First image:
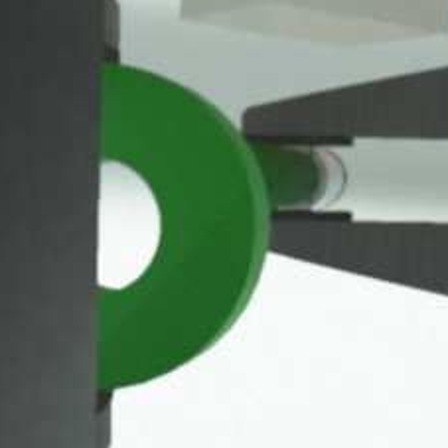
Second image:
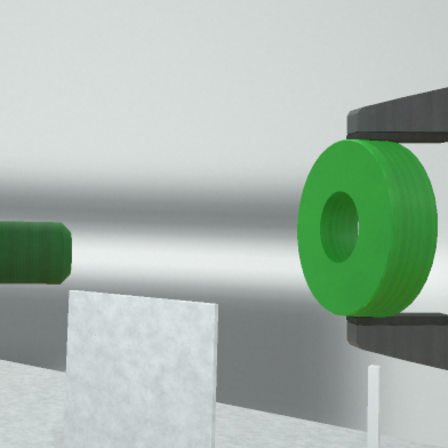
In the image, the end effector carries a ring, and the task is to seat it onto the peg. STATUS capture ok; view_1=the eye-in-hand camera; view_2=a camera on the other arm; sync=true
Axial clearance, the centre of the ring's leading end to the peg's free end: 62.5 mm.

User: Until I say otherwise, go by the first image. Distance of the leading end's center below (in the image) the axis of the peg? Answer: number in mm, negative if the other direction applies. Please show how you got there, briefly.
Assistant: Leading end at (119, 224), peg at (251, 176)
Gap along the axis ≈ 62.5 mm
Pushed straight on, it lands at (215, 211)
Its miss has a component of 34.6 px toward the bottom of the picture
Scale that way ≈ 5.37 px/mm
Offset = 34.6 / 5.37 = 6.4 mm
So: 6.4
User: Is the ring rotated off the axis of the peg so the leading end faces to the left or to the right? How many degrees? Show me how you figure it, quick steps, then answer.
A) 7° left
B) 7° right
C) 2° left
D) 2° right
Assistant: Leading end at (119, 224)
10 mm back along its center line: (93, 225)
If it were straight, that would be at (96, 227)
The difference has a component of 2.4 px to the left
At about 7.79 px/mm, that's 2.4 / 7.79 = 0.3 mm
Its back end leans asin(0.3 / 10) = 2° that way, so its leading end points to the right
So: D
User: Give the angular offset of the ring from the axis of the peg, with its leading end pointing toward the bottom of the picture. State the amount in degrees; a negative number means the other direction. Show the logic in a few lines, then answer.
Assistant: Leading end at (119, 224)
10 mm back along its center line: (93, 225)
If it were straight, that would be at (96, 227)
The difference has a component of 2.1 px toward the top of the picture
At about 8.15 px/mm, that's 2.1 / 8.15 = 0.3 mm
Its back end leans asin(0.3 / 10) = 2° that way, so its leading end points toward the bottom of the picture
So: 2
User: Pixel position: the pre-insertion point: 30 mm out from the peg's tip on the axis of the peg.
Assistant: (219, 176)
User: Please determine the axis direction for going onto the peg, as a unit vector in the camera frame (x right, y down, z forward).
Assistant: [0.20, 0.03, 0.98]
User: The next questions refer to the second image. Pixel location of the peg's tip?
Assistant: (70, 253)
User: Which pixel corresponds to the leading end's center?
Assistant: (338, 227)
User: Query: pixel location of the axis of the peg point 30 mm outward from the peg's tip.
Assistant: (207, 255)
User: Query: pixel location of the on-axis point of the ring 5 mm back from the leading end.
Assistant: (358, 227)
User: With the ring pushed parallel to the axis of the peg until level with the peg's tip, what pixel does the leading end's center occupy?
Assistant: (67, 221)
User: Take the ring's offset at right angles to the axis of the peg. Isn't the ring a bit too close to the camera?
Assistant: No
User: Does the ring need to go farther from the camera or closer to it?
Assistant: Closer to the camera, by 6.3 mm.
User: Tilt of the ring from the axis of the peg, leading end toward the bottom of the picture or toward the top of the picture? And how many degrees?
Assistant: up, 1°
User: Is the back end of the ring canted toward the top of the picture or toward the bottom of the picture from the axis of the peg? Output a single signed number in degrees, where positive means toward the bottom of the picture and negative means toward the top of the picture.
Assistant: 1
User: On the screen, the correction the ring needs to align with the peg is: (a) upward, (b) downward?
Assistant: (b) downward
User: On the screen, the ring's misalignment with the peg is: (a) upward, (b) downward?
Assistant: (a) upward
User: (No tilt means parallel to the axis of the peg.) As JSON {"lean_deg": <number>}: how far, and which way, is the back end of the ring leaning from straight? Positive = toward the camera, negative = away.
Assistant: {"lean_deg": -2}
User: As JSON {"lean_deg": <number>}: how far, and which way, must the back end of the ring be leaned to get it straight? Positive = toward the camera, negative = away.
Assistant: {"lean_deg": 2}
